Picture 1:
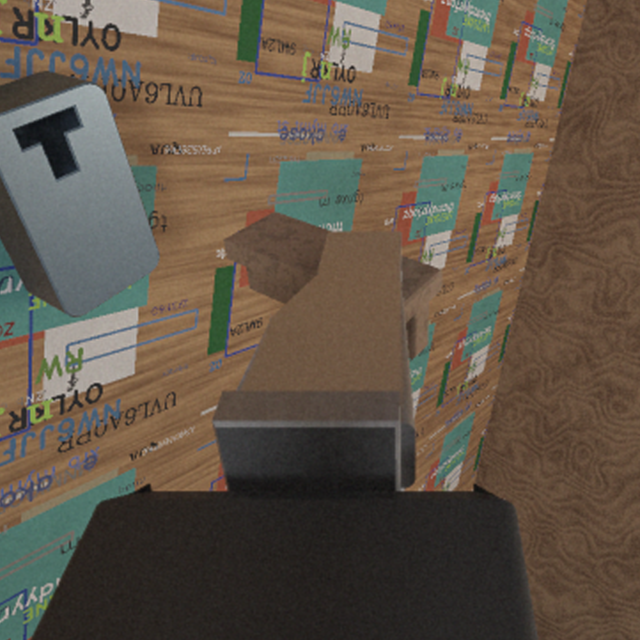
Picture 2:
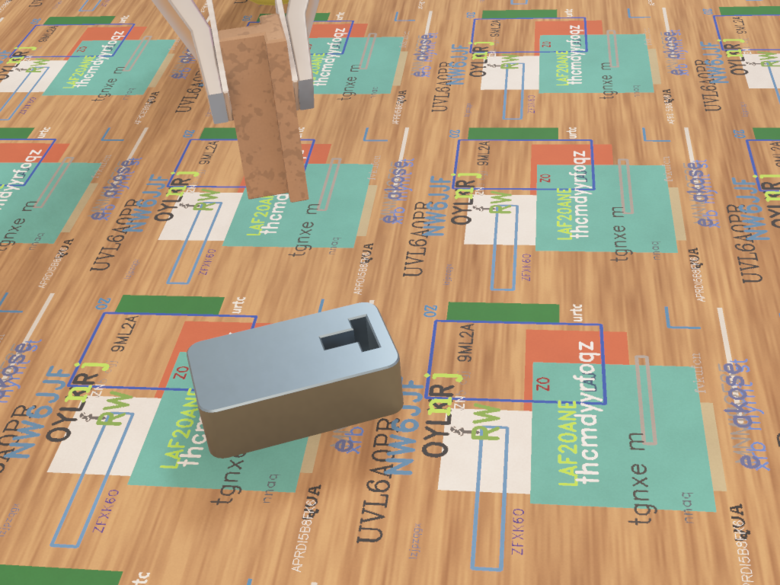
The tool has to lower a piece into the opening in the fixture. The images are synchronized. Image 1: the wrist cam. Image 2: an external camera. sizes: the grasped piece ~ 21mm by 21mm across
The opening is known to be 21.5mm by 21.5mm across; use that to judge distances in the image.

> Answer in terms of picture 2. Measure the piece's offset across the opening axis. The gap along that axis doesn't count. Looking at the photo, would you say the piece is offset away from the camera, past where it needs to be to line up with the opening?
No
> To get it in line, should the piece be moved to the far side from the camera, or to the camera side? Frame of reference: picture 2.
To the far side from the camera, 9 mm.
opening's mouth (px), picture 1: (57, 147)
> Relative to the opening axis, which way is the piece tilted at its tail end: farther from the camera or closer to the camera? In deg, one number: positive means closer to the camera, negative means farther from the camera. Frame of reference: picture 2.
0
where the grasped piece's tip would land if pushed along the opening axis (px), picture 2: (303, 358)
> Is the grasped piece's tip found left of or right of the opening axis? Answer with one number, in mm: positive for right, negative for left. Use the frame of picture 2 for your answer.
-19
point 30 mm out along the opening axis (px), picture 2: (340, 280)
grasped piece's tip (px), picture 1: (252, 253)
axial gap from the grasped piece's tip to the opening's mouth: 82 mm
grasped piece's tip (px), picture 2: (276, 189)
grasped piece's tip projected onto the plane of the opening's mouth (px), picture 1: (93, 190)
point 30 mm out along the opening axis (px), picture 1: (110, 166)
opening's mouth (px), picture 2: (347, 336)
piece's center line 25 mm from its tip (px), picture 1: (314, 278)
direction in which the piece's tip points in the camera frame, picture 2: [0.07, 0.78, 0.63]
